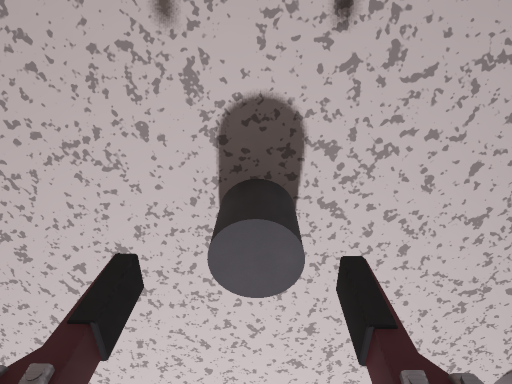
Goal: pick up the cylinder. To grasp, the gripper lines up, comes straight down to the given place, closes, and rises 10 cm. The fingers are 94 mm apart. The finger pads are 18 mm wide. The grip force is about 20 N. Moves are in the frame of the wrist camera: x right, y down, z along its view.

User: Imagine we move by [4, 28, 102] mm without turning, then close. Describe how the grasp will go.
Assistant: A finger catches its edge, and pushes it aside.

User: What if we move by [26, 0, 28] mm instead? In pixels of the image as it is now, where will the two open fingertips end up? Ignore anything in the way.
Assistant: [205, 258] and [369, 260]

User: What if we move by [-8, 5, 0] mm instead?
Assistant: [125, 280] and [321, 283]

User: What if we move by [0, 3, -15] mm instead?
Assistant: [127, 288] and [347, 291]

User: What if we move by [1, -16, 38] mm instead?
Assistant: [167, 227] and [323, 229]

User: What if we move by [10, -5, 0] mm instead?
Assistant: [162, 259] and [359, 262]

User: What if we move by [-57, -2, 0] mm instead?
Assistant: [22, 267] and [217, 270]

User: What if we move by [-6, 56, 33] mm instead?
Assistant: [151, 351] and [311, 354]
